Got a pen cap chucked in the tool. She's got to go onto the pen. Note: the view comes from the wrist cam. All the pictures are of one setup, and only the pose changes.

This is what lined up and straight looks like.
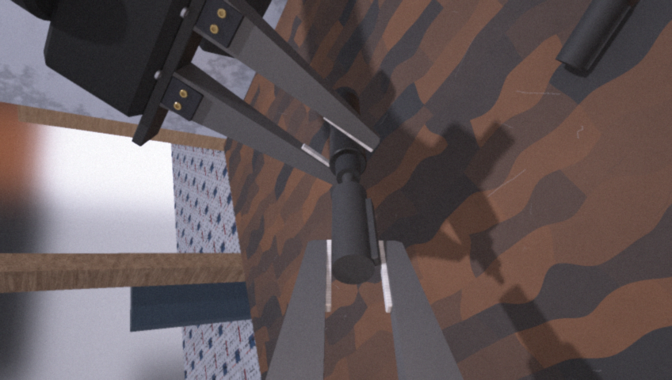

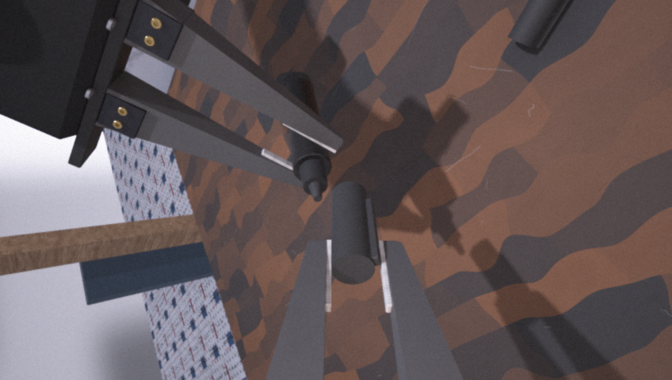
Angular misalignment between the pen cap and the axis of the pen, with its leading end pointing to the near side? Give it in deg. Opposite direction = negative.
-10.0
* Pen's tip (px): (317, 198)
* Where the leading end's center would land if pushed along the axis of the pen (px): (348, 192)
